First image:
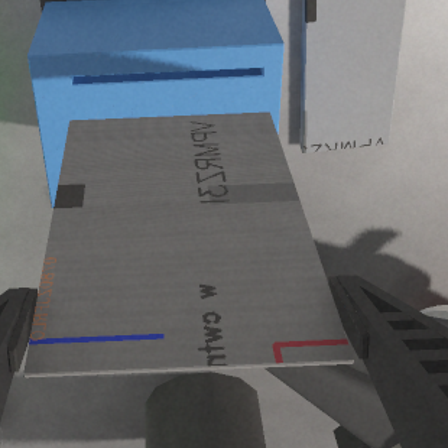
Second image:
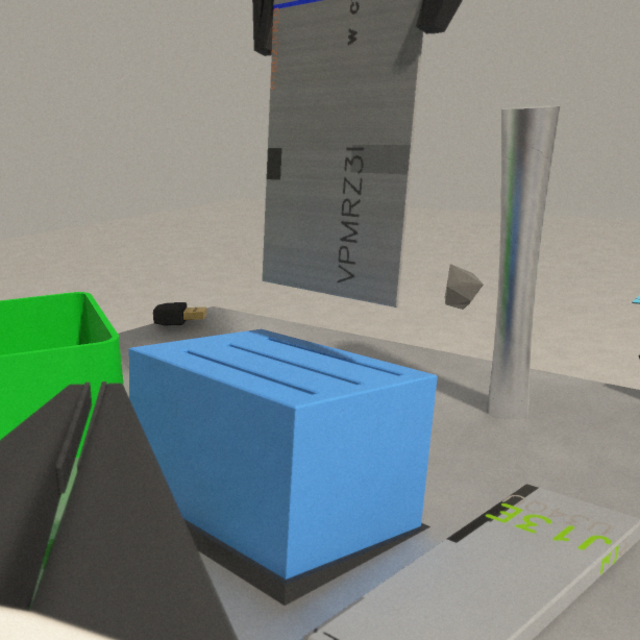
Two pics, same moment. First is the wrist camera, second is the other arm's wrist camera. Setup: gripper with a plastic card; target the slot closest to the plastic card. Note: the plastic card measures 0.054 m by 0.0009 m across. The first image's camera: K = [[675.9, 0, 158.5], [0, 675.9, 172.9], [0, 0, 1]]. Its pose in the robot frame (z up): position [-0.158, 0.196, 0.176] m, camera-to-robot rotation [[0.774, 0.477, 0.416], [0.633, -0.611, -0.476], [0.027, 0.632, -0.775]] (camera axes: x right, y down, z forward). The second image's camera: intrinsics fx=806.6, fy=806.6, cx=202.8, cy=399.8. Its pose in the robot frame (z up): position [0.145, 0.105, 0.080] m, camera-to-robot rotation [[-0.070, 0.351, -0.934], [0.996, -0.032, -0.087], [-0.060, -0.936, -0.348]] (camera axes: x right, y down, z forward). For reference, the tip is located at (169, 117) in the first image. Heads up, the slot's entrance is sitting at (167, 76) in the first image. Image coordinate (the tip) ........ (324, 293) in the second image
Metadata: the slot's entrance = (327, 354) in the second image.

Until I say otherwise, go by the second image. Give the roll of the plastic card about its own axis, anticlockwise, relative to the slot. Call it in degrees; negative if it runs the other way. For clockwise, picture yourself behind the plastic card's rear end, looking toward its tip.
-0.3
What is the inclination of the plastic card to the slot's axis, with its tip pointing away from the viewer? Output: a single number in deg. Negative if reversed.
0.0
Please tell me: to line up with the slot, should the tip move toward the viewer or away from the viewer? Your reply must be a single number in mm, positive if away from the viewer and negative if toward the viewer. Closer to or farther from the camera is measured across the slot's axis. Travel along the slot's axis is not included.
2.2
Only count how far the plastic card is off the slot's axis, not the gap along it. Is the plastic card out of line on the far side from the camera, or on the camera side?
On the camera side, 2.2 mm.
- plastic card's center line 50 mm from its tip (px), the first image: (178, 232)
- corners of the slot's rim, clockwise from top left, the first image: (71, 77), (263, 68), (262, 75), (72, 85)
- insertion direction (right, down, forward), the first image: [-0.02, -0.55, 0.84]
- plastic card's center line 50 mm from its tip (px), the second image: (336, 111)
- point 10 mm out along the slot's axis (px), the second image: (330, 321)
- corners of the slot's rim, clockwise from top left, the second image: (263, 338), (268, 337), (404, 374), (398, 375)
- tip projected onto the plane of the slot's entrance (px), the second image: (320, 355)
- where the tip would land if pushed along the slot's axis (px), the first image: (167, 86)
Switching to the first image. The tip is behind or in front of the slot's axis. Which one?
behind
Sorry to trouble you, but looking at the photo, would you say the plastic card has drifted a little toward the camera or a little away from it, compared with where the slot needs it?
away
